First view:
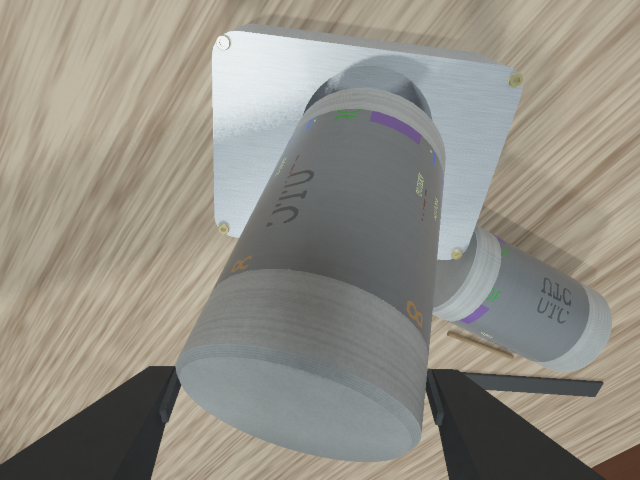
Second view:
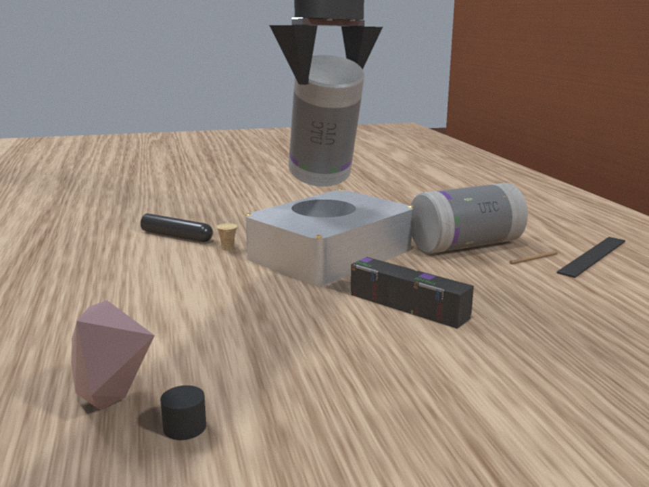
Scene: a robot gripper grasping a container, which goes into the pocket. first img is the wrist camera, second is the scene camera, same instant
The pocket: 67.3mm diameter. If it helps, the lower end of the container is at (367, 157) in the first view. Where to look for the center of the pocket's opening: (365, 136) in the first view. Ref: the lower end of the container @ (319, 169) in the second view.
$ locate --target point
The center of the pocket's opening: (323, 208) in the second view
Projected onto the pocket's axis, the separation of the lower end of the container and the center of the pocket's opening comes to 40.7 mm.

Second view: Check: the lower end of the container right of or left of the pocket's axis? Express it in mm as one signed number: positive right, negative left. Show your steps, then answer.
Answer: Leading end at (319, 169), pocket at (323, 208)
Gap along the axis ≈ 40.7 mm
Pushed straight in, it lands at (319, 207)
Its miss has a component of 4.4 px left
Scale that way ≈ 0.96 px/mm
Offset = 4.4 / 0.96 = 4.6 mm
So: -4.6

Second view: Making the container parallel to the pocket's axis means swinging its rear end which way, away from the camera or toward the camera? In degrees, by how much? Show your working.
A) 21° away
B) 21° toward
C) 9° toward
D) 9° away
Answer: If it were straight, the container would be seen about 77° from end-on
It's seen about 56° from end-on
Its rear end leans 77 - 56 = 21° toward the camera, so its leading end points away from the camera
So: A

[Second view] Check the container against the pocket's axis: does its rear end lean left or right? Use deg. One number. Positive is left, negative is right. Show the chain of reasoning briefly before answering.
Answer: Leading end at (319, 169)
50 mm back along its center line: (324, 126)
If it were straight, that would be at (319, 120)
The difference has a component of 4.6 px right
At about 1.02 px/mm, that's 4.6 / 1.02 = 4.5 mm
Its rear end leans asin(4.5 / 50) = 5° that way, so its leading end points left
So: -5
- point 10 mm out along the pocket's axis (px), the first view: (367, 142)
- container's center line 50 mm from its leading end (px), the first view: (341, 243)
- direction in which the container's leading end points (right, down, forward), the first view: [0.25, -0.72, 0.64]
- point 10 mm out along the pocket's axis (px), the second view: (323, 198)
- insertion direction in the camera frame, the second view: [0.00, 0.94, 0.33]
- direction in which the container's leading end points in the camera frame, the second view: [-0.10, 0.76, 0.64]
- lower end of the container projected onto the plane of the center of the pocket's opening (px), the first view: (360, 129)

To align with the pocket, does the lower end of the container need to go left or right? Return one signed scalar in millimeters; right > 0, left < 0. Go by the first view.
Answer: 1.5

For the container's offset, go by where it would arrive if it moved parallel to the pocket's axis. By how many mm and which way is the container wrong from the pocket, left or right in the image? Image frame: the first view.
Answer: 1.5 mm left
